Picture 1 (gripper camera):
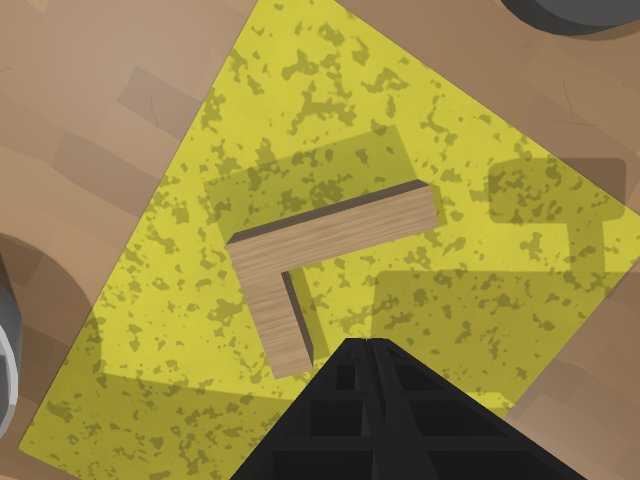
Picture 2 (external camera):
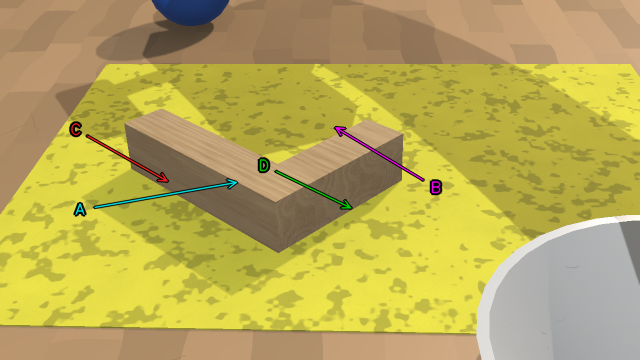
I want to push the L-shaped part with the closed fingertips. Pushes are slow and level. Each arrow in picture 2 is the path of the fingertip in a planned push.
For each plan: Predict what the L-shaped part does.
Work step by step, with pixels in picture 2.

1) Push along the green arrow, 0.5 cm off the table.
Center of mass: (260, 173)
Path: (275, 171) to (350, 207)
Looking along the push, its line passes 1.5 cm left of the center of mass.
Pushing on the left turns it clockwise.
Answer: It slides, and turns clockwise by about 20° (seen from above).
